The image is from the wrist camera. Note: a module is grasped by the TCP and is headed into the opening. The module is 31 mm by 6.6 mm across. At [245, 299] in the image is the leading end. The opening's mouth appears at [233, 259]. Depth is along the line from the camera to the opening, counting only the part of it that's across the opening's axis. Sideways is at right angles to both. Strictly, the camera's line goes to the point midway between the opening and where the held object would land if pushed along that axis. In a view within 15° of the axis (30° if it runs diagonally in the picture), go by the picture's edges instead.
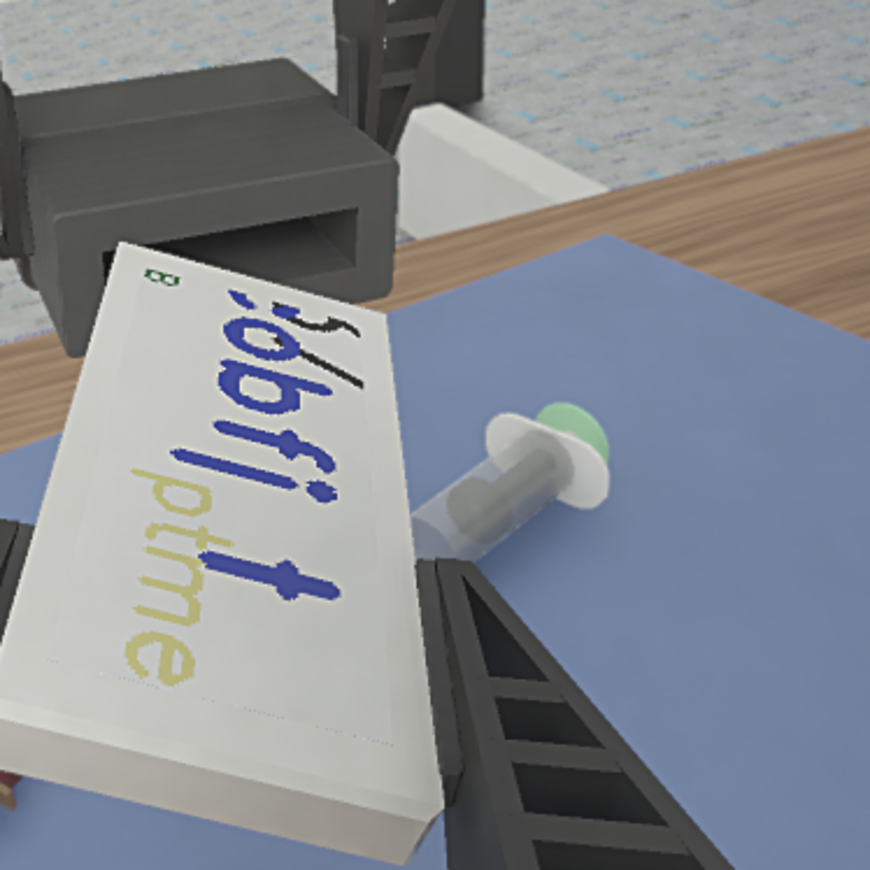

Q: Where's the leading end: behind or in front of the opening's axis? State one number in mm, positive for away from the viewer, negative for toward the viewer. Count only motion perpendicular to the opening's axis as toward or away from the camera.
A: -2.3

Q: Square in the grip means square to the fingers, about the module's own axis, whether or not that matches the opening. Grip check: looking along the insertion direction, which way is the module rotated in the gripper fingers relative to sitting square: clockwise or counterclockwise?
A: Clockwise

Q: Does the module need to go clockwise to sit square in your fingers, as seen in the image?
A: No

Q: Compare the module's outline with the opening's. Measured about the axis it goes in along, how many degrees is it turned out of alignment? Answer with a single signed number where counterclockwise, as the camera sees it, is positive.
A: -17 degrees

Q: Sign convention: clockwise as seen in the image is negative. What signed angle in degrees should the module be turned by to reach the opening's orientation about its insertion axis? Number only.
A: 17

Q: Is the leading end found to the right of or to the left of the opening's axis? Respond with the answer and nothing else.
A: Left

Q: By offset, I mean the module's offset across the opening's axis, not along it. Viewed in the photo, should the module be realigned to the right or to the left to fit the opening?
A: Right

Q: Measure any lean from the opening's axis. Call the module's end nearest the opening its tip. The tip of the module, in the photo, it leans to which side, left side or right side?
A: right

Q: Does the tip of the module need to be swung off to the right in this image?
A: No.

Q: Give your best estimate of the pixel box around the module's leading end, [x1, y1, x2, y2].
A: [116, 246, 375, 350]

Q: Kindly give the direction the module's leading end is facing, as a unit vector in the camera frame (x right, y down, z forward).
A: [0.08, -0.55, 0.83]

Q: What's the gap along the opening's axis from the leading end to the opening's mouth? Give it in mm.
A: 11.7 mm

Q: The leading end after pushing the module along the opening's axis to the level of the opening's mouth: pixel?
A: [213, 256]

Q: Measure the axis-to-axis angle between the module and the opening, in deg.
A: 22°
